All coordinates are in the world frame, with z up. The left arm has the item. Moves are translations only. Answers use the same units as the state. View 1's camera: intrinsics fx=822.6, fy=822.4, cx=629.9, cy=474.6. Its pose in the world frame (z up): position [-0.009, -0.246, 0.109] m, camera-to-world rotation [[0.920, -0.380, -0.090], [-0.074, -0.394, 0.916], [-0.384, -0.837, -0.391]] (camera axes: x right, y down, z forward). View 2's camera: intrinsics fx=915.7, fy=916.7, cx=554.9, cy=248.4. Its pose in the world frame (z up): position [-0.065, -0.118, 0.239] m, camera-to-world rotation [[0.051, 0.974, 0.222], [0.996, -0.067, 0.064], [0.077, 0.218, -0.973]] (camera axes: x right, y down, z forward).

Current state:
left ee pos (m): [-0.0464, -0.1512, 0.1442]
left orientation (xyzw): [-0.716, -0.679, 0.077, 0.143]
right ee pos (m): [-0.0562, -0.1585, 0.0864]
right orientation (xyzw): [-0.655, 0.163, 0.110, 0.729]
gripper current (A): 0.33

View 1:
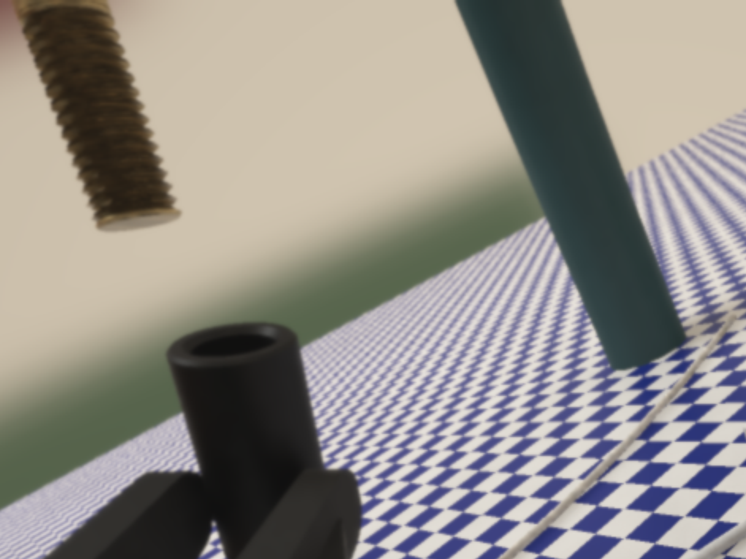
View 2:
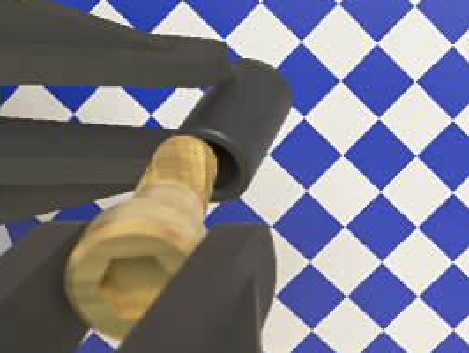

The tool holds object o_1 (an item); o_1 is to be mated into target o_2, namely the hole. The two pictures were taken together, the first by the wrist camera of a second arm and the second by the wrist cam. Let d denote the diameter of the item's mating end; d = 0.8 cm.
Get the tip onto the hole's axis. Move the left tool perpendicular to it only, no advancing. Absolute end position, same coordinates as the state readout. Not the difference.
[-0.0399, -0.1539, 0.1412]
